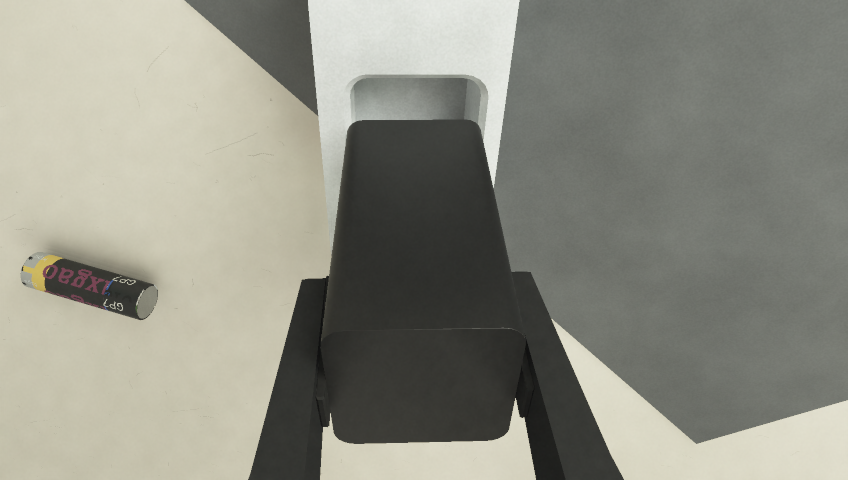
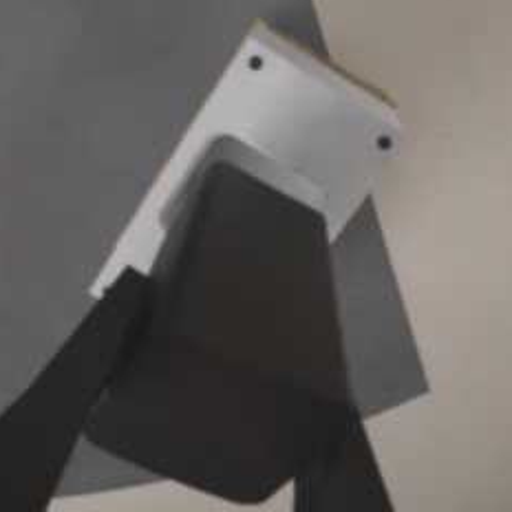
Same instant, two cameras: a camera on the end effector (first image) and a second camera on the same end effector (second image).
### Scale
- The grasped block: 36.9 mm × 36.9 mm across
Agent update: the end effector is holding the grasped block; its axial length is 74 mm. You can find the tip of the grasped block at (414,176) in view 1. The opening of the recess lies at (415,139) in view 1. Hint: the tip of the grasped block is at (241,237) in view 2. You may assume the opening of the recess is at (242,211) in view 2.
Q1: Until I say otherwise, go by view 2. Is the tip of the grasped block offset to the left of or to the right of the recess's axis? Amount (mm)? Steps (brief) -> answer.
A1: Tip at (241,237), recess at (242,211)
Gap along the axis ≈ 18.3 mm
Pushed straight in, it lands at (247,210)
Its miss has a component of 5.2 px right
Scale that way ≈ 3.24 px/mm
Offset = 5.2 / 3.24 = 1.6 mm
So: right, 1.6 mm
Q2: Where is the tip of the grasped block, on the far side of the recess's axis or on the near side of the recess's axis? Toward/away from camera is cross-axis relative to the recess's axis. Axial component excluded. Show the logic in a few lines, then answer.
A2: View 2: tip at (241,237), recess at (242,211)
View 1: tip at (414,176), recess at (415,139)
Let g be the gap along the axis, d the offset away from view 2's camera, and s the offset to the right in view 2
s ≈ 1.6 mm
In view 2 it looks 7.3 mm out along the axis: 0.44 g + 0.9 d - 0.01 s = 7.3
In view 1 it looks 10.4 mm out along the axis: 0.51 g - 0.84 d + 0.19 s = 10.4
Solving: g = 18.4 mm, d = -0.9 mm
So: near side
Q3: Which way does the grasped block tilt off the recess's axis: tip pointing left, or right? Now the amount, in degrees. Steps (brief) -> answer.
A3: Tip at (241,237)
50 mm back along its center line: (224,350)
If it were straight, that would be at (217,347)
The difference has a component of 6.9 px right
At about 5.01 px/mm, that's 6.9 / 5.01 = 1.4 mm
Its tail end leans asin(1.4 / 50) = 2° that way, so its tip points left
So: left, 2°
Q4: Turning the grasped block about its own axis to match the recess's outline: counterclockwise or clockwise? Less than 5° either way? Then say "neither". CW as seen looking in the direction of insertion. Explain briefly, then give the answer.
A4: Across its tip, its midline runs from (183,205) to (298,266)
Matched to the recess, that would run from (184,204) to (297,267)
So it's rolled about 1° counterclockwise
So: neither
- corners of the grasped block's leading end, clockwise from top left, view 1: (345,120), (482,119), (473,225), (354,226)
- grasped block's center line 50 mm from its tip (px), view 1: (419,302)
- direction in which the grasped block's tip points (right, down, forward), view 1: [-0.03, -0.65, 0.76]
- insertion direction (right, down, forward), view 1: [-0.06, -0.65, 0.76]
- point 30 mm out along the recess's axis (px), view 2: (230,258)
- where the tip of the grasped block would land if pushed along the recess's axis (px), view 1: (411,143)
